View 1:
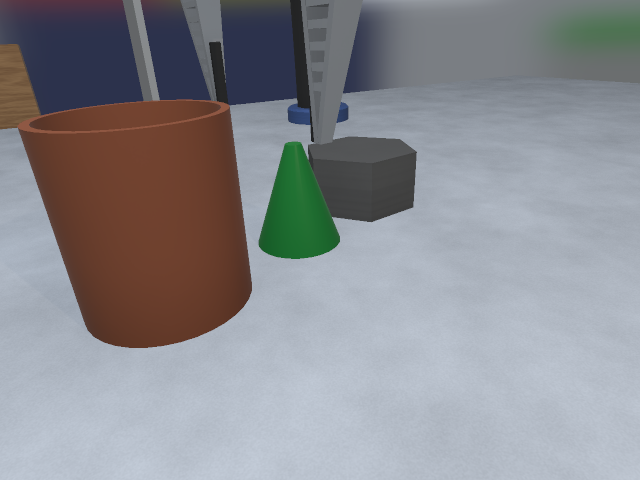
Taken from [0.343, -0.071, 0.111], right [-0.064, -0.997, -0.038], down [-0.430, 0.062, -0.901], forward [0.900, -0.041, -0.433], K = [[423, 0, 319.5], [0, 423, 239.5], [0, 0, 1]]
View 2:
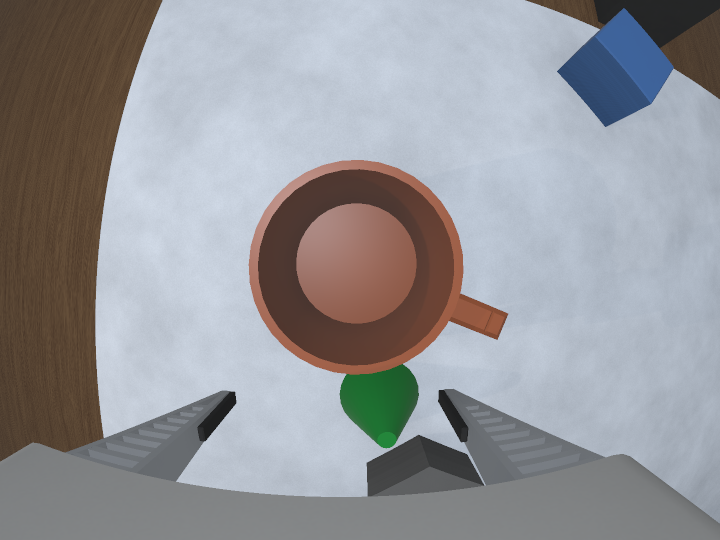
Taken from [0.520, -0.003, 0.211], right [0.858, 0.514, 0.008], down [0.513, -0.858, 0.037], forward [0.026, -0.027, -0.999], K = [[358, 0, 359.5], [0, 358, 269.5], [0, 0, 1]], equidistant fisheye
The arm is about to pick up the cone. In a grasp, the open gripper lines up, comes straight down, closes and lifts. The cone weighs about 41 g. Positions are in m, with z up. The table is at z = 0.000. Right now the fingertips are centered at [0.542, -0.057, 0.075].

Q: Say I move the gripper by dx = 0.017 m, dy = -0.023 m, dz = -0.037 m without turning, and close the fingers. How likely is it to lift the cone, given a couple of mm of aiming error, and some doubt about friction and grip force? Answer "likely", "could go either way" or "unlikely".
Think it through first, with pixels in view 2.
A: Open fingertips: [267, 420] and [425, 418]
Their height above the table: 0.038 m
Way in: clear.
The fingers overlap it by 0.021 m from their tips.
Width at the pads: 0.022 m
Once gripped, the pads press on it about 20° from head-on.
Weight: about 41 g
Center of mass: [381, 406], 0.000 m horizontally from the middle of where it's gripped
The pads can hold that.
Answer: likely

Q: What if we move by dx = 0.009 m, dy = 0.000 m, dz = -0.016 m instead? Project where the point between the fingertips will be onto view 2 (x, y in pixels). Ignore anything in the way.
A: [354, 395]

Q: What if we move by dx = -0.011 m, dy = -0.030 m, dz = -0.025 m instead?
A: [288, 416]

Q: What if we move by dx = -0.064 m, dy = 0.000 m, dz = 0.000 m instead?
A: [201, 317]

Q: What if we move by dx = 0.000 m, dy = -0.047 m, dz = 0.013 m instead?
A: [278, 494]

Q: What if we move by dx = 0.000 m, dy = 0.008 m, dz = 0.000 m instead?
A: [344, 383]

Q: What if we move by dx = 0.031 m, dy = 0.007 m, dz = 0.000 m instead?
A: [408, 420]

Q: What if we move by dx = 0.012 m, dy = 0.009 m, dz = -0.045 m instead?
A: [369, 363]
